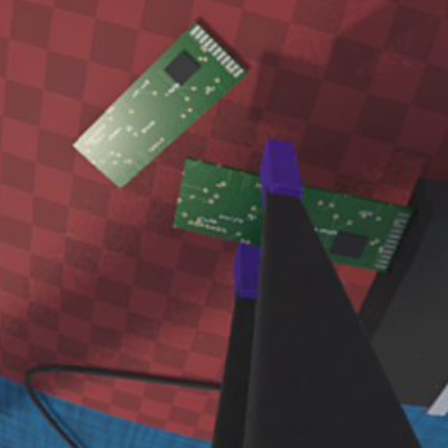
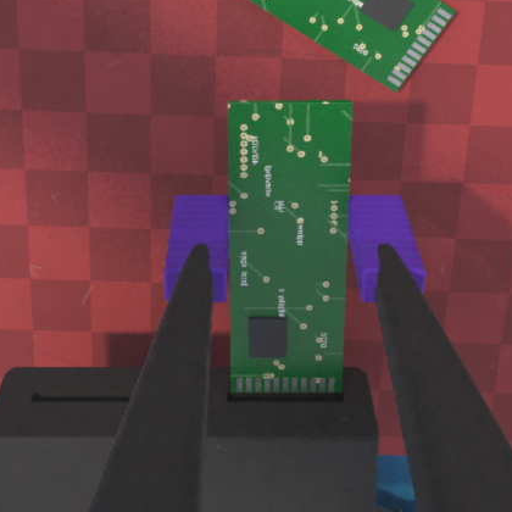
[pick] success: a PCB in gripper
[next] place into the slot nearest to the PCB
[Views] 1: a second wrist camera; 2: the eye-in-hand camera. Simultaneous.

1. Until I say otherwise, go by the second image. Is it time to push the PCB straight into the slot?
Yes. It's lined up and straight, so push it straight in.
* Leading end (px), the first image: (398, 241)
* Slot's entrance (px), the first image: (403, 242)
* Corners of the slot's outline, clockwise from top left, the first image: (417, 205), (419, 210), (389, 276), (387, 270)
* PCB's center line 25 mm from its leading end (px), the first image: (320, 225)
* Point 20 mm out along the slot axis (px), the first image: (341, 229)
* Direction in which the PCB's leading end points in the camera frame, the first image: [0.97, 0.23, -0.02]
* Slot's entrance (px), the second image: (285, 396)
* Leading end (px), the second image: (286, 390)
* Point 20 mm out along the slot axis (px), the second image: (287, 318)
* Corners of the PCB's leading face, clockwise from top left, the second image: (230, 388), (340, 388), (341, 393), (230, 393)
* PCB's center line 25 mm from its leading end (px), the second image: (287, 292)
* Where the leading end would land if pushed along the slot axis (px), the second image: (285, 396)
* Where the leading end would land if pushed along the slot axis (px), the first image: (403, 241)
